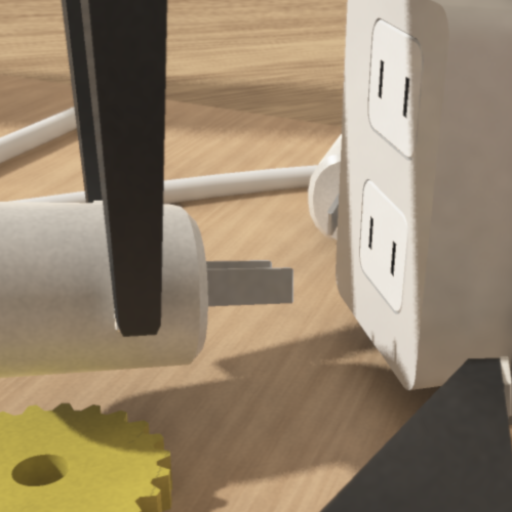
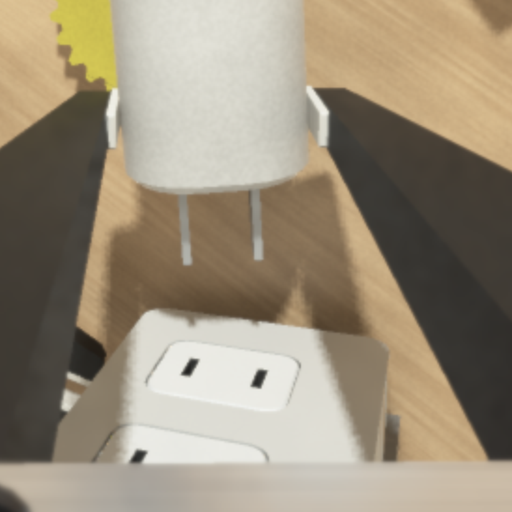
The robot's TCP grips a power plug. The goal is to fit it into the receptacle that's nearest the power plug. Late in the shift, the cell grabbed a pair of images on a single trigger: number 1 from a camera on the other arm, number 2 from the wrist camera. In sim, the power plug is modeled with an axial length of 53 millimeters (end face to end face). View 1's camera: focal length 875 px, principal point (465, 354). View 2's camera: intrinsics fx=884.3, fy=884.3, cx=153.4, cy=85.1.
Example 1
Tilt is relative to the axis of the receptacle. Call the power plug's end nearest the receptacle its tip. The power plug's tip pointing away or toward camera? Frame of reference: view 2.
away

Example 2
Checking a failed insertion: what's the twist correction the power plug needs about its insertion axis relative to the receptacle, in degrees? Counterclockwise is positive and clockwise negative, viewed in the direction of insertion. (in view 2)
-17.6°

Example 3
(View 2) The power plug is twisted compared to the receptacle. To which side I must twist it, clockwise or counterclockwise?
Clockwise

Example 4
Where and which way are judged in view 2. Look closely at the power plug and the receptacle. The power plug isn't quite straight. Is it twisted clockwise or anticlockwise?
anticlockwise

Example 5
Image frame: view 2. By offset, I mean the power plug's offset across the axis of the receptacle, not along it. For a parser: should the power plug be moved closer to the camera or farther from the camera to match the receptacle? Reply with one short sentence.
It should be moved closer to the camera.

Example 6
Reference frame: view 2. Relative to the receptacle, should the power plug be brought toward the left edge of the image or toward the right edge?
It should be brought toward the right edge.

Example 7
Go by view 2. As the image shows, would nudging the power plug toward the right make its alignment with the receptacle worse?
No

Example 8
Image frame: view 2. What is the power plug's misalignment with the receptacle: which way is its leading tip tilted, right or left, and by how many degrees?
Right, 4.1 degrees
